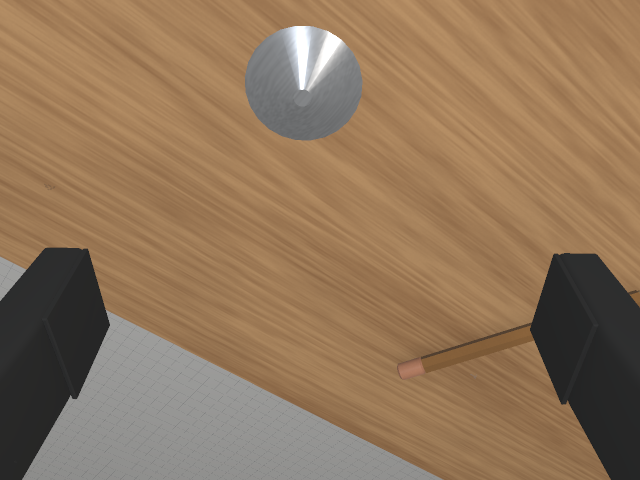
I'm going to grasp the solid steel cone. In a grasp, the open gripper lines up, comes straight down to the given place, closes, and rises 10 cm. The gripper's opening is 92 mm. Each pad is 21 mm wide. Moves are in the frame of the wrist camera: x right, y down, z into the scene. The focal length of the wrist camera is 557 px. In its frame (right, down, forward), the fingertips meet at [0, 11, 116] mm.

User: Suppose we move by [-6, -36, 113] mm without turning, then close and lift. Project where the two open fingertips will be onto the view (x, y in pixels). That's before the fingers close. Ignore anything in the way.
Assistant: [193, 178] and [416, 180]

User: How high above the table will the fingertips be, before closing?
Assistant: 6 mm

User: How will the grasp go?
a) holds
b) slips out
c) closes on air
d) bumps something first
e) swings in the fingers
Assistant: c

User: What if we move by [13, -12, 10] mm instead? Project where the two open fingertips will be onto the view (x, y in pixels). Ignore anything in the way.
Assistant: [174, 231] and [579, 235]
